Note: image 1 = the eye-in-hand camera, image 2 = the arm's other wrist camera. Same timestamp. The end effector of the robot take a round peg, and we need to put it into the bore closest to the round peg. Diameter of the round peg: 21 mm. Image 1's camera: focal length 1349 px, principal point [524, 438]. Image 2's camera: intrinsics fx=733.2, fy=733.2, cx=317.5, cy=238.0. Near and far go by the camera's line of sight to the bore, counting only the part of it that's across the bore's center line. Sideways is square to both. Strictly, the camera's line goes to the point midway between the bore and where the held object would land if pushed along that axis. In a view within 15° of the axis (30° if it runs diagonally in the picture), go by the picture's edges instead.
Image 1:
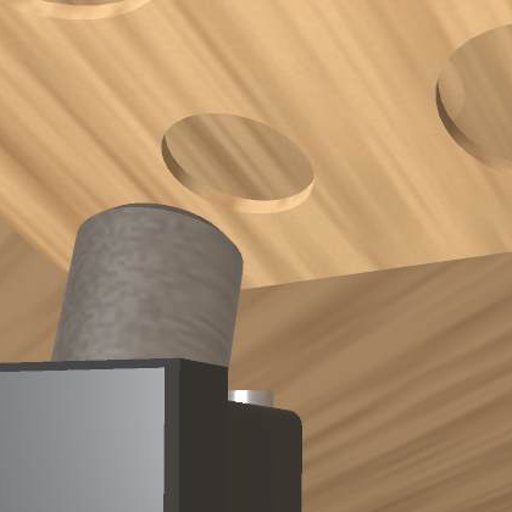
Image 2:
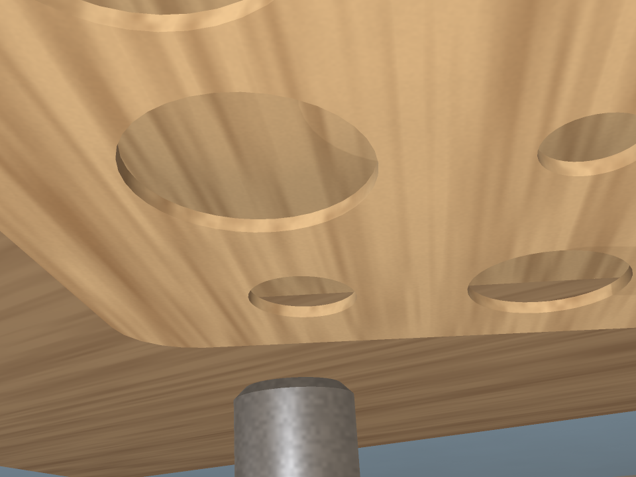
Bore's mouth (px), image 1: [238, 165]
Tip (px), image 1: [163, 240]
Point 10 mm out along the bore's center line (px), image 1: [223, 221]
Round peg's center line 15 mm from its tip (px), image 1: [145, 342]
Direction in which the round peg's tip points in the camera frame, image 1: [0.04, -0.91, 0.41]
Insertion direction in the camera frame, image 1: [0.11, -0.88, 0.47]
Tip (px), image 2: [293, 387]
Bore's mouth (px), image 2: [302, 298]
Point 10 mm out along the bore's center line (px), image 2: [302, 345]
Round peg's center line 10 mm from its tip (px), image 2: [296, 445]
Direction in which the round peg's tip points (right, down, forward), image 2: [-0.06, -0.92, 0.38]
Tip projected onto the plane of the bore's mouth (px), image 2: [295, 277]
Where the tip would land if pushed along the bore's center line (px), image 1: [199, 115]
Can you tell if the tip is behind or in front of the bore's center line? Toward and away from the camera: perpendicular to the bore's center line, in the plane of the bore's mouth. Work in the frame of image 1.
In front
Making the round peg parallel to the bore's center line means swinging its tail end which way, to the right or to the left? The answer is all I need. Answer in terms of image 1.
Left
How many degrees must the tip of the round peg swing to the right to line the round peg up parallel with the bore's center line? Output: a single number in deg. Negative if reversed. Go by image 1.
+5
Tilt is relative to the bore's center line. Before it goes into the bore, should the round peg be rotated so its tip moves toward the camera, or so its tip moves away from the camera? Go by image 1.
It should be rotated so its tip moves away from the camera.
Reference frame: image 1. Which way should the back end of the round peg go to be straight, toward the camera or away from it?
Toward the camera, by 2°.
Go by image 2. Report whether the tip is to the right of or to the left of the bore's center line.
Left
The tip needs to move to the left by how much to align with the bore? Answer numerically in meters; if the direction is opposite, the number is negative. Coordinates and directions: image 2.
-0.0015
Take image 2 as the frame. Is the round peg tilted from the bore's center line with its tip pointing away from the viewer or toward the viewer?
Toward
